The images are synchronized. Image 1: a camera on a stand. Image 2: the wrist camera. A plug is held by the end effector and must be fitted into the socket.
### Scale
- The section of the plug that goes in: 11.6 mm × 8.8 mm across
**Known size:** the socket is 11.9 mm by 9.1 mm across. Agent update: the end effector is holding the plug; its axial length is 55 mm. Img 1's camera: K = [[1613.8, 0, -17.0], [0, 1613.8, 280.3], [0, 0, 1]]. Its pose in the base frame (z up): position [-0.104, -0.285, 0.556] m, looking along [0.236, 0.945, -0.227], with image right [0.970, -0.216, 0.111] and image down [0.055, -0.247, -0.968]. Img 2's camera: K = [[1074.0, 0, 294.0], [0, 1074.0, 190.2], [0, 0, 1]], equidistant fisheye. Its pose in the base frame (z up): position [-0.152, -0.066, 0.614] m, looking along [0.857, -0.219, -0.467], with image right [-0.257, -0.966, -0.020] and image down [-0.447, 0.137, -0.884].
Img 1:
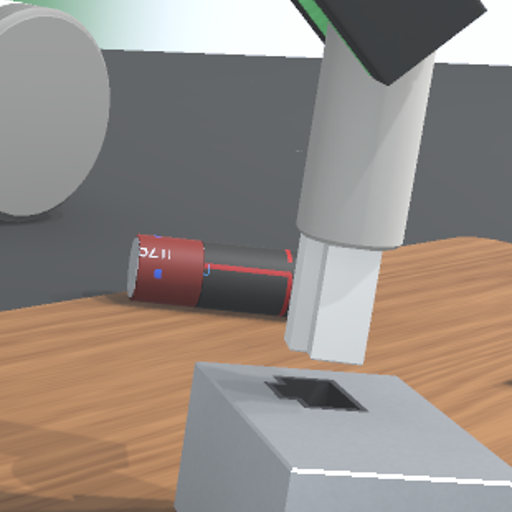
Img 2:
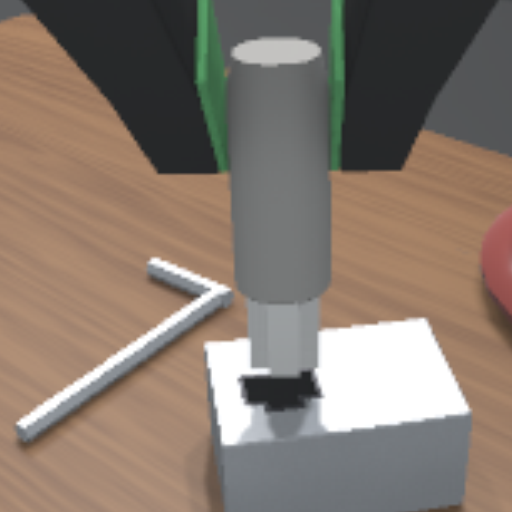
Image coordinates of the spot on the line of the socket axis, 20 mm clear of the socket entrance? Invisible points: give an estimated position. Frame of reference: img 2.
(276, 289)

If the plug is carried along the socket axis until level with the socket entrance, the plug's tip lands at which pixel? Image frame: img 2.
(286, 386)

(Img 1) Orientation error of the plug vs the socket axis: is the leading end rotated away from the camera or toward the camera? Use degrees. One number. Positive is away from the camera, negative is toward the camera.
0

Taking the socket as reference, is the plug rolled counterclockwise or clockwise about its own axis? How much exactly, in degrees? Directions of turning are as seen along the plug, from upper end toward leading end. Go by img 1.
clockwise, 10°

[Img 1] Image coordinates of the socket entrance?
(319, 393)

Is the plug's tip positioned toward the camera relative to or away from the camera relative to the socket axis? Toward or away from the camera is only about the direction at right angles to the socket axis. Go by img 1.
toward

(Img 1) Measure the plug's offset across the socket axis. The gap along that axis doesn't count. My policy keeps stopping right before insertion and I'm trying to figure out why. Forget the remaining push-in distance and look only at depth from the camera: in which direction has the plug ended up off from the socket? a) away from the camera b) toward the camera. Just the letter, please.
b

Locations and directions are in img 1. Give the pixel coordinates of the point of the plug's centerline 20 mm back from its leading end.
(354, 199)

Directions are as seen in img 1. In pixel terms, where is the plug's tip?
(328, 351)

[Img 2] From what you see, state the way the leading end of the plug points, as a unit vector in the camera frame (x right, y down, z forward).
[0.02, 0.88, 0.47]

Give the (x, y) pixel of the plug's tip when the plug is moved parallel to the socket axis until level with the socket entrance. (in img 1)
(321, 396)

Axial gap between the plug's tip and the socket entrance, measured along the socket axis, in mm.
6.1 mm

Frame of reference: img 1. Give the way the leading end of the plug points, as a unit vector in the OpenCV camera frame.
[-0.11, 0.97, 0.23]

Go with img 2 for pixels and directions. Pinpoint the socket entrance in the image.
(279, 386)

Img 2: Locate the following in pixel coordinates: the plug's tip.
(285, 358)

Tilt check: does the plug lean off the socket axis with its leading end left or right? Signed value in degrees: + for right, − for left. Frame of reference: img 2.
0
